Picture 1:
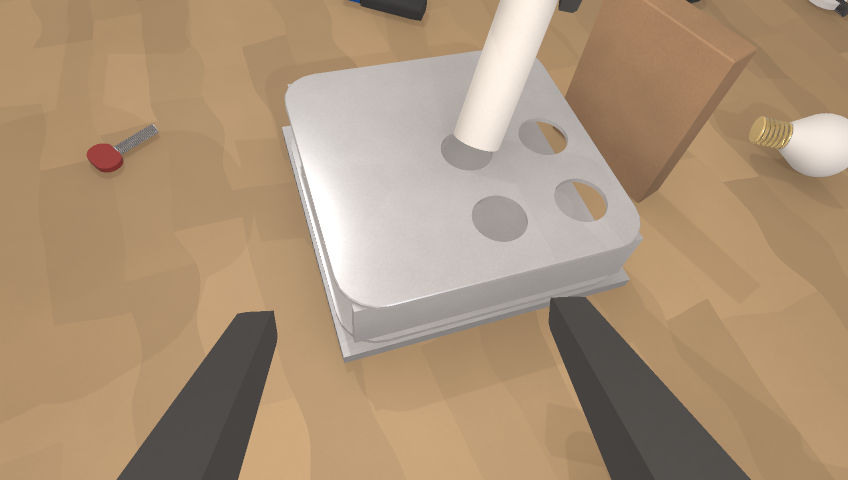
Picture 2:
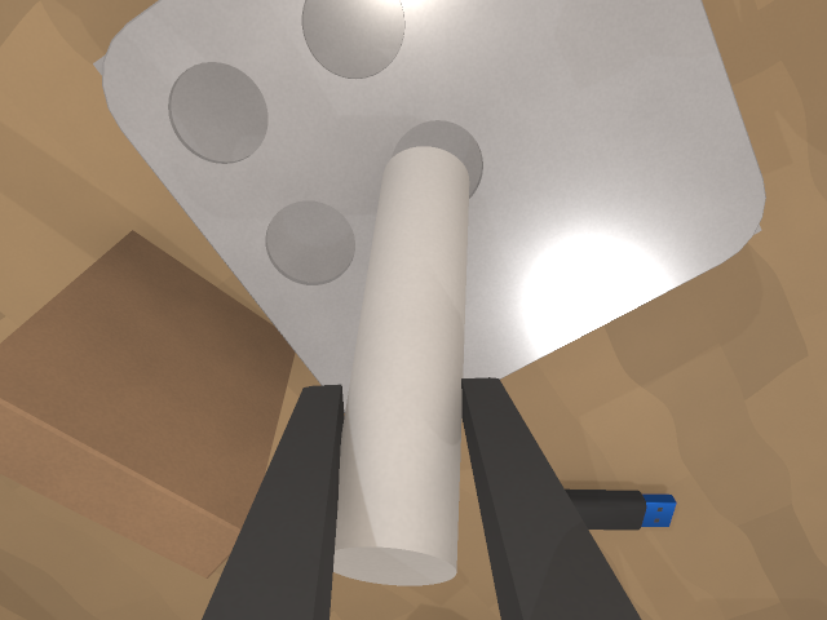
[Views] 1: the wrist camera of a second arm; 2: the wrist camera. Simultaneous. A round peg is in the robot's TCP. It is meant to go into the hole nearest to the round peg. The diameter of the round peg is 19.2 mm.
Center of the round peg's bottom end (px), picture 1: x=476, y=140
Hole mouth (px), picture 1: x=466, y=150
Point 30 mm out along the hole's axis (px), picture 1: x=480, y=93
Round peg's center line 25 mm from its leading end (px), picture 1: x=499, y=79
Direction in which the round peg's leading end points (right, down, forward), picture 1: [-0.30, 0.83, 0.47]
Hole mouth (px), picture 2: x=436, y=168
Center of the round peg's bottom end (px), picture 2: x=426, y=181
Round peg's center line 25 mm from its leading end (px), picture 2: x=417, y=266
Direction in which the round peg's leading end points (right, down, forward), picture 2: [0.08, -0.79, 0.60]
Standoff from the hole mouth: 4.8 mm
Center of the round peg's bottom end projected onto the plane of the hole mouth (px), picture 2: x=424, y=176
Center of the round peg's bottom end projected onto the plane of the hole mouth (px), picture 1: x=474, y=148
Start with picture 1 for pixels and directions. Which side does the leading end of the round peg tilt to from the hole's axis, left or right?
Left
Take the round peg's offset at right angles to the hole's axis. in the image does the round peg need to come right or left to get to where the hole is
left
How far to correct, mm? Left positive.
2.8 mm
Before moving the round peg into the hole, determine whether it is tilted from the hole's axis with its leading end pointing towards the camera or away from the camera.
Towards
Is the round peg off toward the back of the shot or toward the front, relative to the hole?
Toward the back
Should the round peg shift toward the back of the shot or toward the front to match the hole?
Toward the front
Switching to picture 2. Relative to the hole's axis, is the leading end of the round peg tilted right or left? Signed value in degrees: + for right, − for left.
7
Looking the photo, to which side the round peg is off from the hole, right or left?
Left
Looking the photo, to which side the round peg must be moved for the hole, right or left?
Right
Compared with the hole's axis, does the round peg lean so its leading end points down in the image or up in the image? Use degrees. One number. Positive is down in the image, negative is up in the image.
-28
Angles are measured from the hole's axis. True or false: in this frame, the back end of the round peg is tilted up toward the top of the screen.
False
